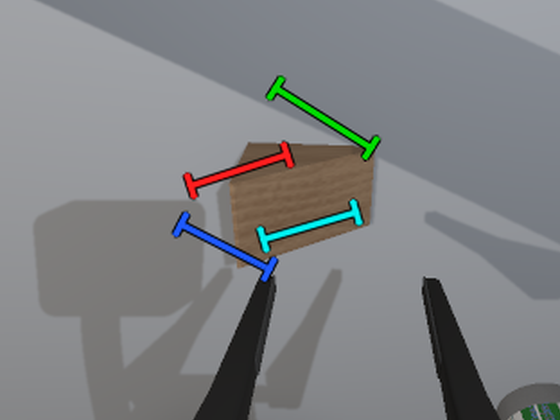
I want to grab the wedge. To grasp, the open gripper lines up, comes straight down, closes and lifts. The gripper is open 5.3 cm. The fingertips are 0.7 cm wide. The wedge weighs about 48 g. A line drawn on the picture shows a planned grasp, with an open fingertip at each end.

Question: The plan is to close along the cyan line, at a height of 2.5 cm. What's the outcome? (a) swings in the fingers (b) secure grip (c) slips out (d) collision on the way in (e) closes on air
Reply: d
